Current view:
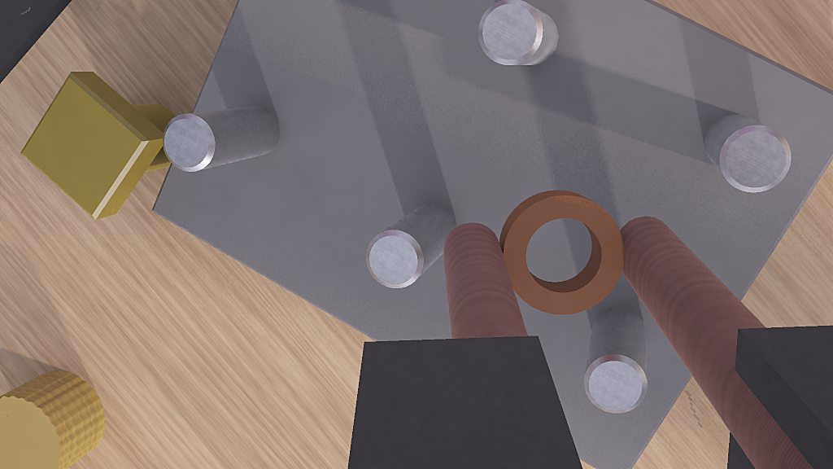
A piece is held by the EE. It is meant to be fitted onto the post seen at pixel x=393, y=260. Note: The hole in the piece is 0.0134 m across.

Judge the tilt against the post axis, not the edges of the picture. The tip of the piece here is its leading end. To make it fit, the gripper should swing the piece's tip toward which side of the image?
Right
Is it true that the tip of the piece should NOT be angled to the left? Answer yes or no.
yes
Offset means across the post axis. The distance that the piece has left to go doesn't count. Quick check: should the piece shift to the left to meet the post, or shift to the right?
It should shift to the left.
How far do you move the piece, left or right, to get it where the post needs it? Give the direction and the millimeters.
33 mm left
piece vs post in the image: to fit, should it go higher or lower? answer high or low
low
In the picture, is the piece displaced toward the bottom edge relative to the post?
No
